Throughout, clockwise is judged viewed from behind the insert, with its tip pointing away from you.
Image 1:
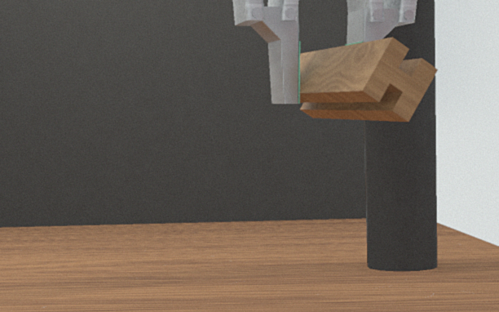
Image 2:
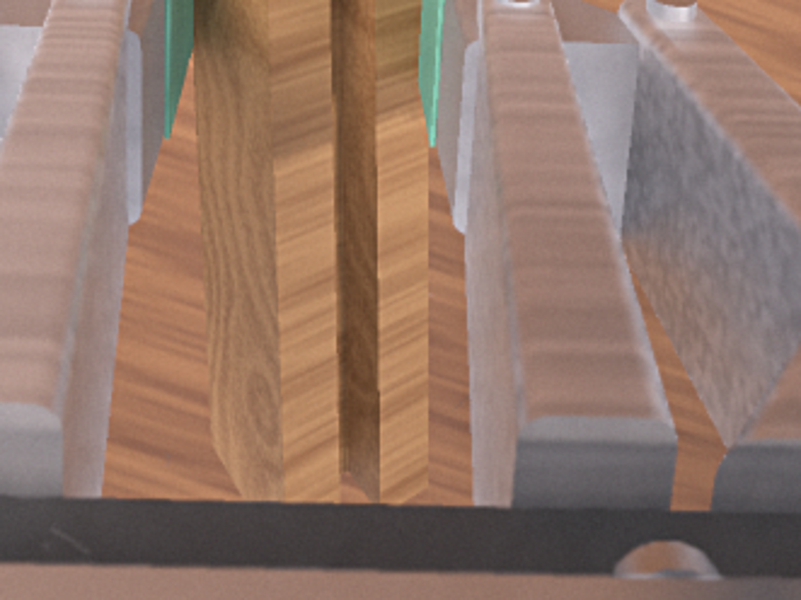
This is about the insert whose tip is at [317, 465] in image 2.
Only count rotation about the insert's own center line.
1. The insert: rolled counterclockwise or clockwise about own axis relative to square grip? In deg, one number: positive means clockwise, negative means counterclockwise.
-31
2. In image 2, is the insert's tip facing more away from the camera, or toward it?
away
